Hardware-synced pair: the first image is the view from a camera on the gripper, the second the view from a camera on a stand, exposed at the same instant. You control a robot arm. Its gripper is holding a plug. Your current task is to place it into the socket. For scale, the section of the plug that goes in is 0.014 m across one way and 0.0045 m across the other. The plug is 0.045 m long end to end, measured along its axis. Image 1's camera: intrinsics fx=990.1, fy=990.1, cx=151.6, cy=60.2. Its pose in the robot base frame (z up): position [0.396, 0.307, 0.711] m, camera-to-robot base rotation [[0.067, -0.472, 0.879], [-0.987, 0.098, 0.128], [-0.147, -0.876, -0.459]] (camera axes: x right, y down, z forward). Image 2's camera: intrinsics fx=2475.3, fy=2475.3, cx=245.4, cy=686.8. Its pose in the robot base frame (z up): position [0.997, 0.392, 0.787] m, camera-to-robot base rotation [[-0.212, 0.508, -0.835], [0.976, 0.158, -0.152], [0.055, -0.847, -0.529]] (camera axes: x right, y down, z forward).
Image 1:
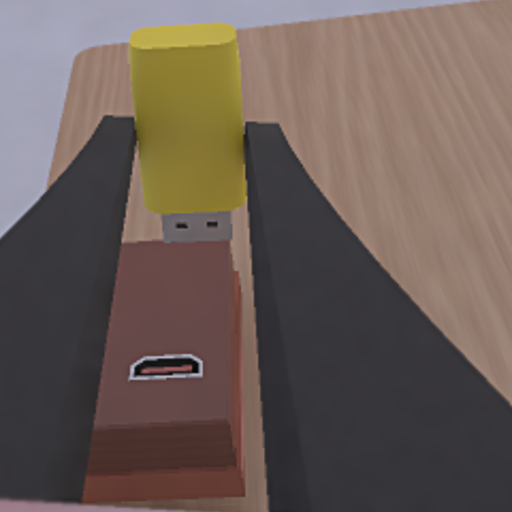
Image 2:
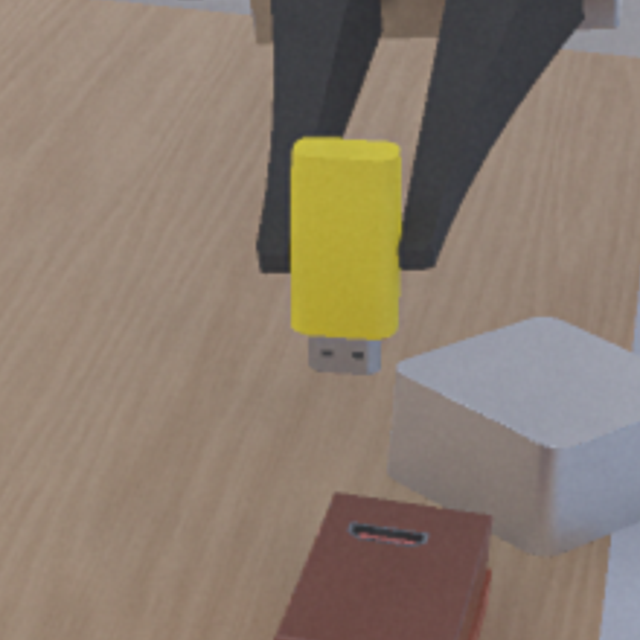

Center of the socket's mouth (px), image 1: (166, 366)
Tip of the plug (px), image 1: (198, 235)
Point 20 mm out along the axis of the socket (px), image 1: (153, 297)
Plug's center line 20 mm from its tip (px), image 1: (191, 151)
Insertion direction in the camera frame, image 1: [0.15, 0.88, 0.46]
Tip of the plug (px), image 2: (344, 369)
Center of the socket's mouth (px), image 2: (387, 535)
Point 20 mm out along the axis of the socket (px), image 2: (395, 446)
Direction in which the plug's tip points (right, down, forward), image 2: [0.01, 0.83, 0.55]
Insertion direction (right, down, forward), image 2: [-0.05, 0.85, 0.53]
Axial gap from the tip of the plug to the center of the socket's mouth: 35.2 mm
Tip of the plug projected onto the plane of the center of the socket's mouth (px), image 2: (331, 528)
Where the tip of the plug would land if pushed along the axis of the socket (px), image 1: (218, 362)

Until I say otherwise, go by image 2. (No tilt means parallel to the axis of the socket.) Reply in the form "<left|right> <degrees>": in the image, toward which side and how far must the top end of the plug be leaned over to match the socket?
right 4

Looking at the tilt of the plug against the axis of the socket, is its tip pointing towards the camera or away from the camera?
Away

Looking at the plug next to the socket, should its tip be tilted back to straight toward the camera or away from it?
Its tip should be tilted back toward the camera.

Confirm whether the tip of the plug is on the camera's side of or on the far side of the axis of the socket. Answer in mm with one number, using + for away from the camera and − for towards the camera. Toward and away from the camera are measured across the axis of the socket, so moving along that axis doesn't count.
1.1

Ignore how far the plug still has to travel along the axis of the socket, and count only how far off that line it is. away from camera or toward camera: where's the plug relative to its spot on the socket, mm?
away from camera, 1.1 mm
